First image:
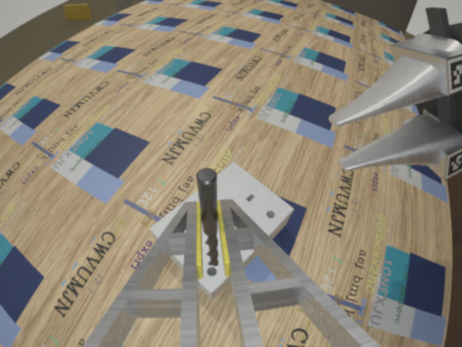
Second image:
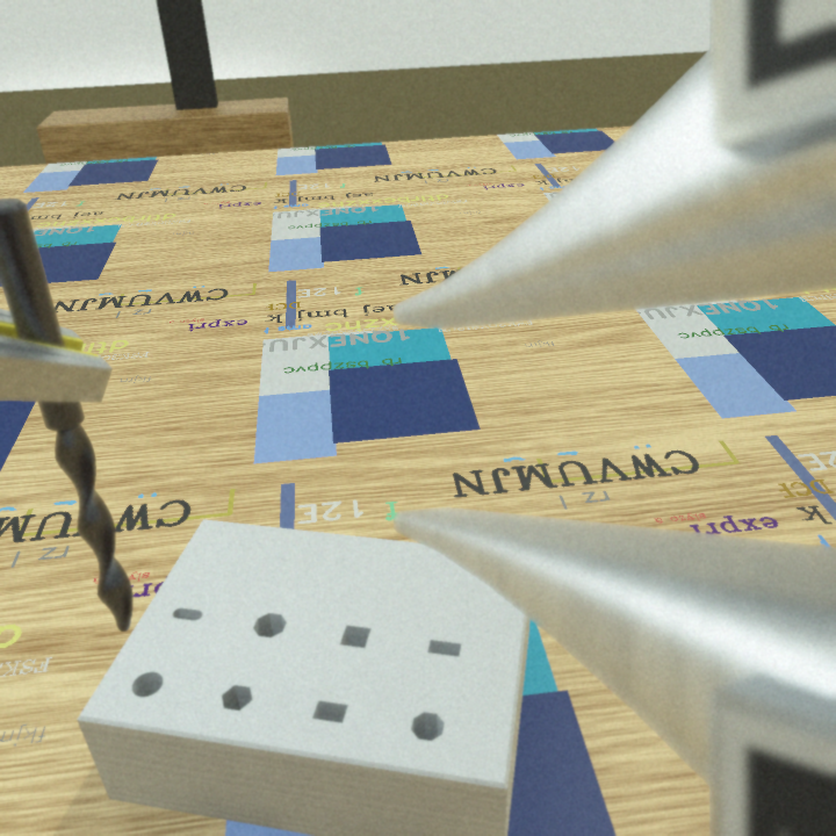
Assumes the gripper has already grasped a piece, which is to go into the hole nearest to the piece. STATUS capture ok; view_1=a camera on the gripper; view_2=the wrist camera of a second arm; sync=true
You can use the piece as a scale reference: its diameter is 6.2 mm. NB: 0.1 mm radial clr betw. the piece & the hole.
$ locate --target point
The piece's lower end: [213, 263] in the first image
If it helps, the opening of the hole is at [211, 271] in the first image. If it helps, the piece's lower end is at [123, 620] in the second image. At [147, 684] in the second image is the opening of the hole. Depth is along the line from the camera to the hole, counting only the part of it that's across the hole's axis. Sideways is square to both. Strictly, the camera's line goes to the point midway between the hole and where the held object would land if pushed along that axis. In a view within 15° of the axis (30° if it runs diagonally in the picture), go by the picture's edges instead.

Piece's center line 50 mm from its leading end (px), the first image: [210, 225]
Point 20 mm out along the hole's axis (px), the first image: [211, 262]
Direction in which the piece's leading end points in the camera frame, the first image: [-0.03, 0.60, 0.80]
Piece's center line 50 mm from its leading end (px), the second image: [59, 400]
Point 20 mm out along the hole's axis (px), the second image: [126, 617]
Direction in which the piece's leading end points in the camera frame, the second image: [0.02, 0.85, 0.52]
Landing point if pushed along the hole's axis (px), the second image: [145, 688]
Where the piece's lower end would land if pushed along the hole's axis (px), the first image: [213, 272]
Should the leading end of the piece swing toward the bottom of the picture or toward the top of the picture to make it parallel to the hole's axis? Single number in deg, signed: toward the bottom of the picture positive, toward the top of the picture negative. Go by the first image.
-1
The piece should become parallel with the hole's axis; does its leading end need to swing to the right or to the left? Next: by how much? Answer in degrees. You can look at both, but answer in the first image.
Left, 1°
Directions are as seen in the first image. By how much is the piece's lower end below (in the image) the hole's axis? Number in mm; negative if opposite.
+1
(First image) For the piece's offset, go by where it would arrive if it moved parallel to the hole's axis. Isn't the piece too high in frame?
No
